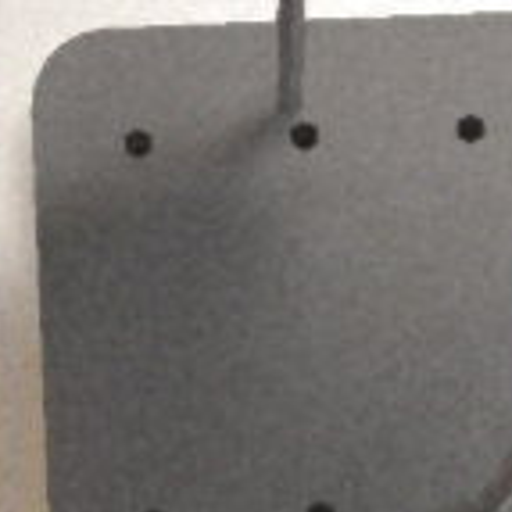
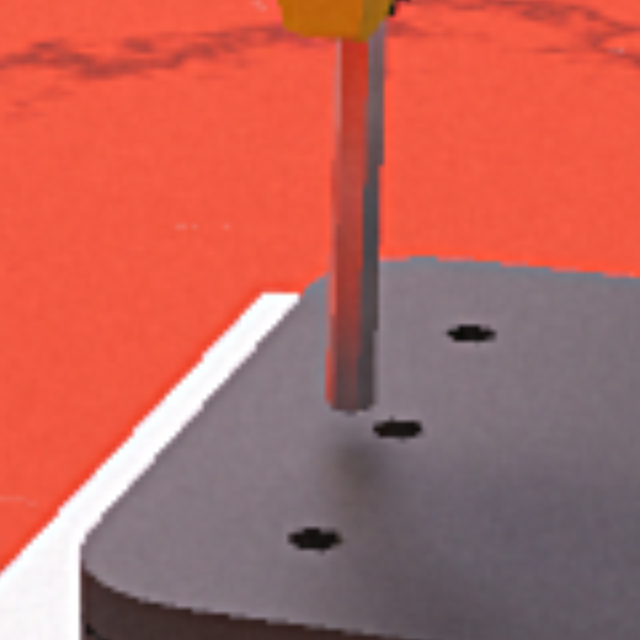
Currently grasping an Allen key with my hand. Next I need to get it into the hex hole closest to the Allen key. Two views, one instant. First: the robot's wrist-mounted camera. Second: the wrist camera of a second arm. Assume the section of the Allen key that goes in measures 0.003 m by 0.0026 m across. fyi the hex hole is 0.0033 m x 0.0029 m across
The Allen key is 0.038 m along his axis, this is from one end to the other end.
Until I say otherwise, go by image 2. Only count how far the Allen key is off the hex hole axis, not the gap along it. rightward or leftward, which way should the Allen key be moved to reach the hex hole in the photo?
rightward
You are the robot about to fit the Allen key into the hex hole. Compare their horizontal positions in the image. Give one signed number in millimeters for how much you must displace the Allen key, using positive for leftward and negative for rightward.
-2.9 mm
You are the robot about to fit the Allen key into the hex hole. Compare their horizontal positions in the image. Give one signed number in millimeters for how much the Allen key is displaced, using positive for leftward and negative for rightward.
+2.9 mm
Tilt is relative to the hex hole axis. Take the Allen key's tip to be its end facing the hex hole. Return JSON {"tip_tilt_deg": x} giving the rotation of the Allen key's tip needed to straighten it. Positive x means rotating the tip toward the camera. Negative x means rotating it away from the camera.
{"tip_tilt_deg": 2}
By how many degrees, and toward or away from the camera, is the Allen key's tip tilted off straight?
2 degrees, away from the camera.
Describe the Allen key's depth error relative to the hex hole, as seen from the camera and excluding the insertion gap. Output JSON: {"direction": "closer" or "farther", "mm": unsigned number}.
{"direction": "closer", "mm": 0.9}
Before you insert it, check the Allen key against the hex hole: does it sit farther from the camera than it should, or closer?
Closer
